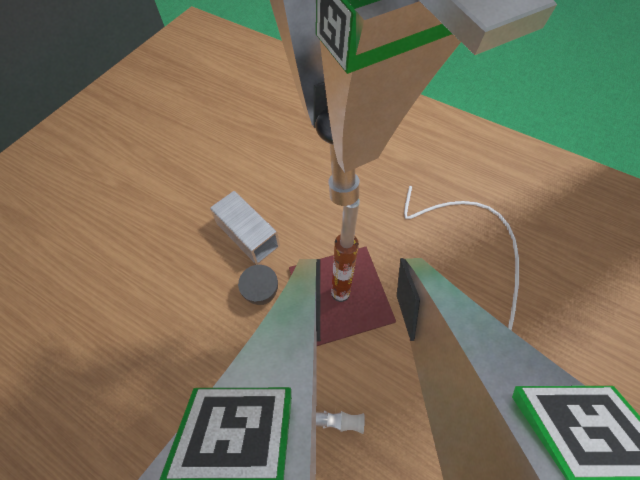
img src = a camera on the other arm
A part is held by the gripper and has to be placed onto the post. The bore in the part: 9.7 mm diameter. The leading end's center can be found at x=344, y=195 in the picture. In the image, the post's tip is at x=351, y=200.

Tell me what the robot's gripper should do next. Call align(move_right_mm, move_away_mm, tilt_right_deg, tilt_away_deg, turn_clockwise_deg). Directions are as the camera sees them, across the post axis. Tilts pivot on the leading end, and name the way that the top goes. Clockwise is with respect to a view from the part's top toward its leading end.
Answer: align(4.4, -0.4, 5, -7, 0)
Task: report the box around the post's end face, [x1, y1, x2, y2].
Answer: [345, 195, 358, 205]
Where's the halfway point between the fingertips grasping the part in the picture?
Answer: x=341, y=138
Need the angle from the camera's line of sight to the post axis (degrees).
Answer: 35
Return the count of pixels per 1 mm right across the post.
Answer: 1.8
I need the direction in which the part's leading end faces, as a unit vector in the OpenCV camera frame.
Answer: [0.08, 0.59, 0.81]
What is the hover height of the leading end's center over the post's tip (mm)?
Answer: 3.6
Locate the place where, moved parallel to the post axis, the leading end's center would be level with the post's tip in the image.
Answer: x=344, y=198
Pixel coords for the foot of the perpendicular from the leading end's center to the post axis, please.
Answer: x=352, y=196
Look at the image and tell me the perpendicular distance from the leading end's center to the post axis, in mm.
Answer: 4.4
